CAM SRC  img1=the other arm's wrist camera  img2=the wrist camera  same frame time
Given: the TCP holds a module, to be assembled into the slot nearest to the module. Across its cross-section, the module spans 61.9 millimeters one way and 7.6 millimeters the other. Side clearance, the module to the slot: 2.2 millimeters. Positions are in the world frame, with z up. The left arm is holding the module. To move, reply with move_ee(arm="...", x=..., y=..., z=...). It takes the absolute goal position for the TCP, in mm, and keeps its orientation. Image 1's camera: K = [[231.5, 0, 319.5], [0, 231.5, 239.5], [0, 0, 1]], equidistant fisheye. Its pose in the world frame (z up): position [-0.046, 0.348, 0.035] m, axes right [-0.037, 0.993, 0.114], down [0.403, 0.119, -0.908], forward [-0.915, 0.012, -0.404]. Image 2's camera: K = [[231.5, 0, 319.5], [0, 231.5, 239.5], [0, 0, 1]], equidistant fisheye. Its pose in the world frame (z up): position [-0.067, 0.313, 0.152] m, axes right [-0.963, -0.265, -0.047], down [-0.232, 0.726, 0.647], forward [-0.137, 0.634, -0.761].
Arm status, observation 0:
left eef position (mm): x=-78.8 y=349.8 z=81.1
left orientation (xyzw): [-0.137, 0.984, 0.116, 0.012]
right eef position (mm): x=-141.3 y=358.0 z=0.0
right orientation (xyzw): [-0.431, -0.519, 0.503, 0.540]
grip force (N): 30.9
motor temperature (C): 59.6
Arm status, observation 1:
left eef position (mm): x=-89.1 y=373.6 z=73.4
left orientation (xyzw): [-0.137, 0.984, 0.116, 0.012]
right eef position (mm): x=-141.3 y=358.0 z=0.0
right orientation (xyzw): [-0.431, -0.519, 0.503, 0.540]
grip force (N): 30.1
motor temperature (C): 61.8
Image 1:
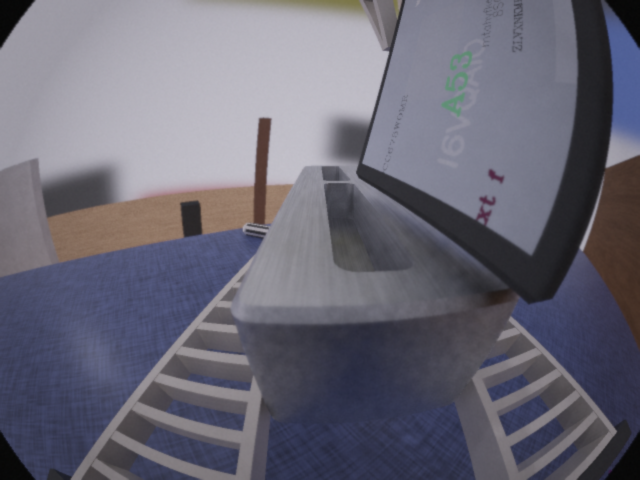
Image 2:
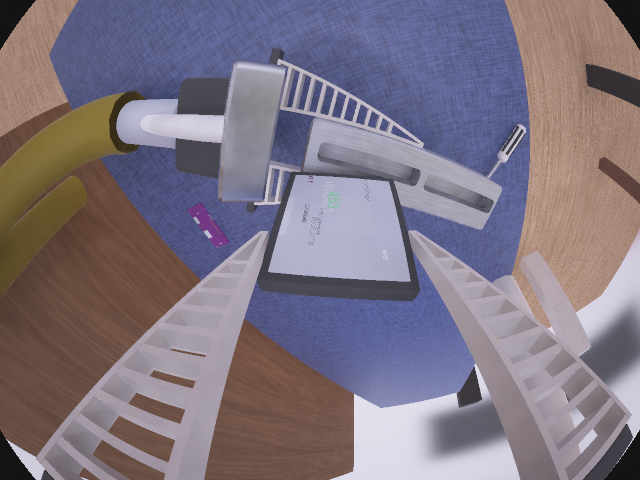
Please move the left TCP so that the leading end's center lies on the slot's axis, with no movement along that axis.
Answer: move_ee(arm="left", x=-104.0, y=360.4, z=71.8)
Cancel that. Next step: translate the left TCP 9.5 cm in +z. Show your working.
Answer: Now at x=-89.1 y=373.6 z=73.4
Move by x=0.0 y=0.0 z=95.0
x: -89.1 + 0.0 = -89.1
y: 373.6 + 0.0 = 373.6
z: 73.4 + 95.0 = 168.4
Answer: move_ee(arm="left", x=-89.1, y=373.6, z=168.4)
